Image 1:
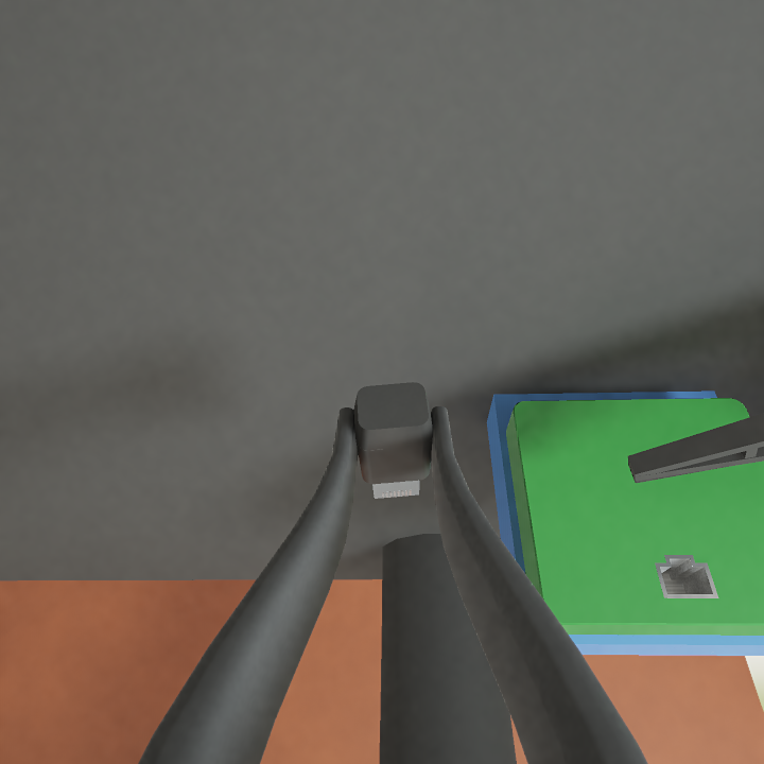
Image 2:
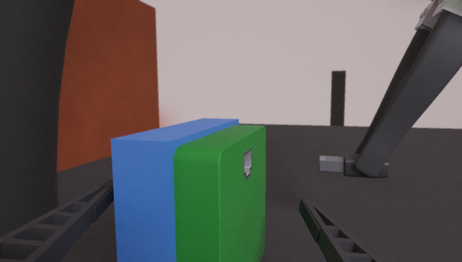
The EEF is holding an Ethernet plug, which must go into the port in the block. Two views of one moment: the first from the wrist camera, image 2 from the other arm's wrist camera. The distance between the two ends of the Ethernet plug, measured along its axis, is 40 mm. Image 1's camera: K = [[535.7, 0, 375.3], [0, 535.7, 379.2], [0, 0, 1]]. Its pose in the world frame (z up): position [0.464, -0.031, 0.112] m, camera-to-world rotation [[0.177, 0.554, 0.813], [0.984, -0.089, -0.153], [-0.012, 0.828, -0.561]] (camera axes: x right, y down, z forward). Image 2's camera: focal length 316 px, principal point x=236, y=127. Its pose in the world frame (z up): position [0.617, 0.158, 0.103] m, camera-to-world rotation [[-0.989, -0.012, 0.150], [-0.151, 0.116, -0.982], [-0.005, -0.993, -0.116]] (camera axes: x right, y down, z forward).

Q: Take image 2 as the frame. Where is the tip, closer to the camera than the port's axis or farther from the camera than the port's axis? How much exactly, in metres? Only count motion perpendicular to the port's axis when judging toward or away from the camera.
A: Farther, 0.083 m

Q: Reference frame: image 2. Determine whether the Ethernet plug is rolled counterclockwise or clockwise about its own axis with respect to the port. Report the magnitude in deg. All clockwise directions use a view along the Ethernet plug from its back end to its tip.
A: Counterclockwise, 5°

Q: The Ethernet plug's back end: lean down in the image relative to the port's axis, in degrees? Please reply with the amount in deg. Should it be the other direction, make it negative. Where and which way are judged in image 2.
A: 0
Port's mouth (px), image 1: x=686, y=580
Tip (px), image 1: x=395, y=485
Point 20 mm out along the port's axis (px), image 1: x=720, y=560
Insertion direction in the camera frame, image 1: [0.05, 0.56, 0.83]
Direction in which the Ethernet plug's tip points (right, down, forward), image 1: [0.05, 0.56, 0.83]
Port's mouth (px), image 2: x=248, y=161
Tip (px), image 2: x=319, y=162
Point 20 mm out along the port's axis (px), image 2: x=295, y=164
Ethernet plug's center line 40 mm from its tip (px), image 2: x=386, y=166
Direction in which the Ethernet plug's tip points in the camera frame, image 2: [-0.96, -0.03, 0.28]
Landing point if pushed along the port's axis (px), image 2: x=276, y=160
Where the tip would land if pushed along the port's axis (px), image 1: x=397, y=521
